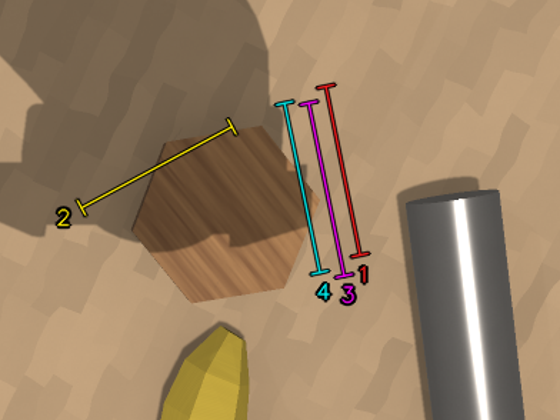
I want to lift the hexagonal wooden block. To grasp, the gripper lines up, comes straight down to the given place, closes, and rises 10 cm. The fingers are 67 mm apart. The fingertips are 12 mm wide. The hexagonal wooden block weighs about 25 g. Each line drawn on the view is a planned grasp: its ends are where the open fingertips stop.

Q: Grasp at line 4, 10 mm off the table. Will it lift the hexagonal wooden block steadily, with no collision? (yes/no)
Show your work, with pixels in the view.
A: Open fingertips: [284, 103] and [319, 272]
Way in: clear.
The fingers overlap it by 2 mm from their tips.
They meet a corner or a slope.
That's too steep for friction to hold.
Answer: no
